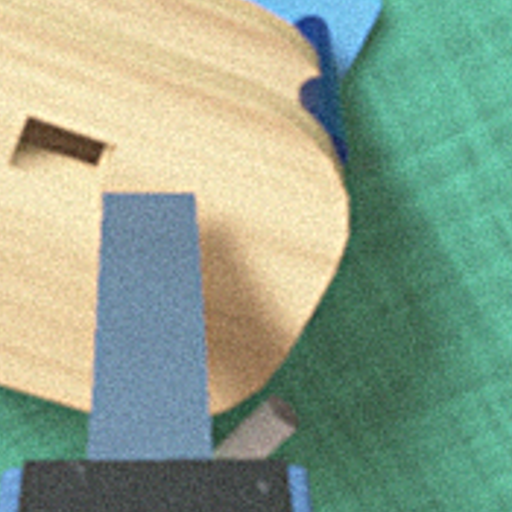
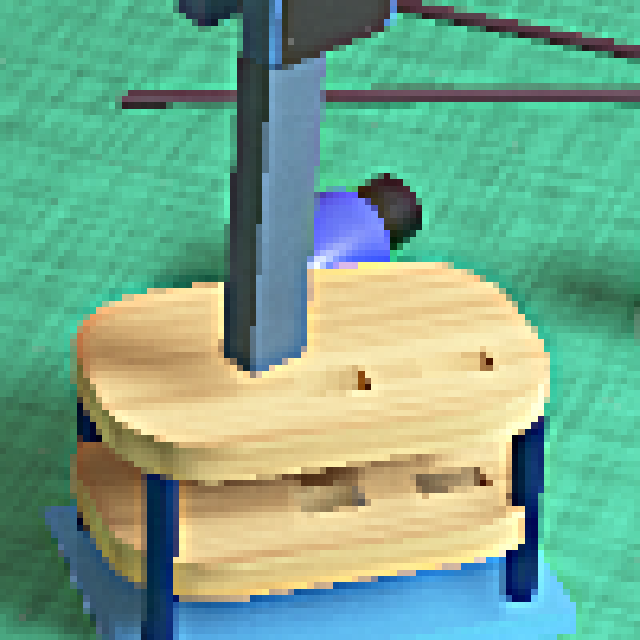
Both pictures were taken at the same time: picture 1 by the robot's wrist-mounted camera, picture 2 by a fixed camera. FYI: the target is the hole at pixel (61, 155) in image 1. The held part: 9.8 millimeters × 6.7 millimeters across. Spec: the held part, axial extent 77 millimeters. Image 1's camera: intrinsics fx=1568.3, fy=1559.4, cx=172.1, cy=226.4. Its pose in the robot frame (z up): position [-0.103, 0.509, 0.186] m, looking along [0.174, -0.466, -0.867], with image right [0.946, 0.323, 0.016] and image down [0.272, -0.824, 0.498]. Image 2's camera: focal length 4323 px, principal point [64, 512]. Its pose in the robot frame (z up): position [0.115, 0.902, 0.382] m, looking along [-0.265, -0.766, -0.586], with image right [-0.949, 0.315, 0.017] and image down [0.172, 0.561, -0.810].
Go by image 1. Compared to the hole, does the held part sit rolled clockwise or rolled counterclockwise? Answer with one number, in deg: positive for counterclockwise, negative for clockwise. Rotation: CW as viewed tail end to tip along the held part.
22.0
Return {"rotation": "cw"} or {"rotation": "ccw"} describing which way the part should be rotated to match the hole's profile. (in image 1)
{"rotation": "cw"}
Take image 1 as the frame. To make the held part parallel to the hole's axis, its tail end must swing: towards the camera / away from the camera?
Away
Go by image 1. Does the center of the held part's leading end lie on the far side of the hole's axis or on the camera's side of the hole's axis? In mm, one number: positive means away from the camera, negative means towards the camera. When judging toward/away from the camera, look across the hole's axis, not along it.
3.4
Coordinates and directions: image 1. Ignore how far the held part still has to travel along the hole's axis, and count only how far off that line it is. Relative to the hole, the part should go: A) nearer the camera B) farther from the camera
A
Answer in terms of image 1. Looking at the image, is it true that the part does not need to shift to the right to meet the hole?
Yes
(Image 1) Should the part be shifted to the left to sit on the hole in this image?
Yes
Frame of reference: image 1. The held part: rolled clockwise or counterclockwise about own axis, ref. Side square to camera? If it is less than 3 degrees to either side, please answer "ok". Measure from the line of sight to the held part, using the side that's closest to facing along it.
ok
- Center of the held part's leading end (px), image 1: [149, 219]
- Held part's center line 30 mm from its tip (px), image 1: [149, 384]
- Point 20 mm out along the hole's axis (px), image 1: [46, 264]
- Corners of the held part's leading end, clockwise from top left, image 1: [101, 192], [196, 191], [195, 247], [103, 247]
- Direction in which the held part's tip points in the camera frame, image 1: [-0.01, -0.49, 0.87]
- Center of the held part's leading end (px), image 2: [263, 354]
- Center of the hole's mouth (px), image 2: [333, 381]
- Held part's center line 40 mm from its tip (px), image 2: [278, 110]
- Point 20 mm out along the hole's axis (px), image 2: [337, 257]
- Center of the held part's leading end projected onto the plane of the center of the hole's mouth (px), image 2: [262, 389]
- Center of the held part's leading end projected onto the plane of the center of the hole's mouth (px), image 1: [150, 190]
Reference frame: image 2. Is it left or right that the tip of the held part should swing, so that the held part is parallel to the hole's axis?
Right
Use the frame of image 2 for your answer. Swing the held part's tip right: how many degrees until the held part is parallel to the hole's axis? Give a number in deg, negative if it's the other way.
1.9
